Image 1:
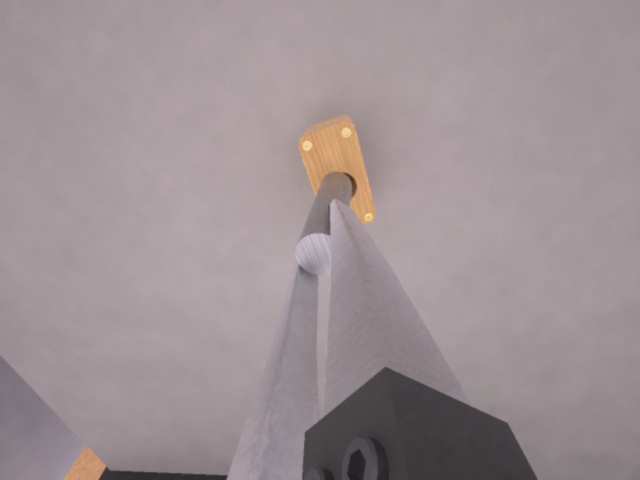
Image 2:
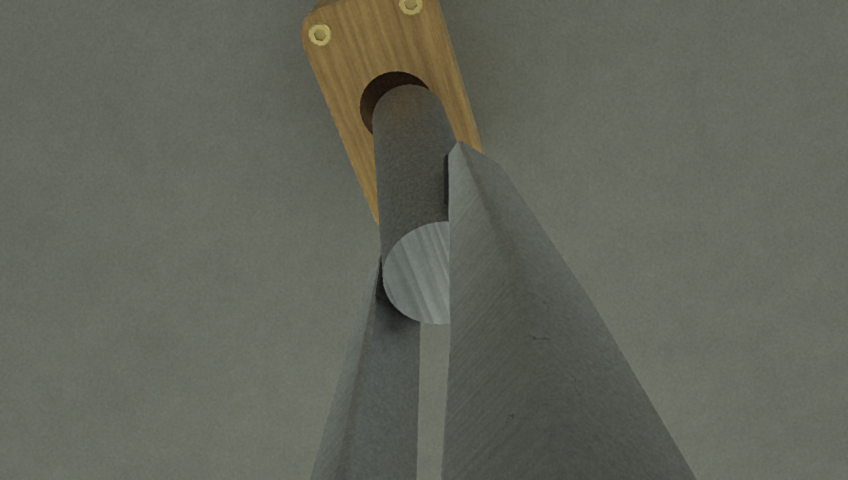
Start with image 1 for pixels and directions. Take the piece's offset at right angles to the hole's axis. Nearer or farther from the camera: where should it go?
farther
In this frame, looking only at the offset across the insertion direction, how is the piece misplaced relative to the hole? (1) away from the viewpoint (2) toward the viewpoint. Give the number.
2
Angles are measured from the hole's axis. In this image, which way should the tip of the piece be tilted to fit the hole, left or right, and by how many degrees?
Left, 5 degrees
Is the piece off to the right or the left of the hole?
It's off to the left.
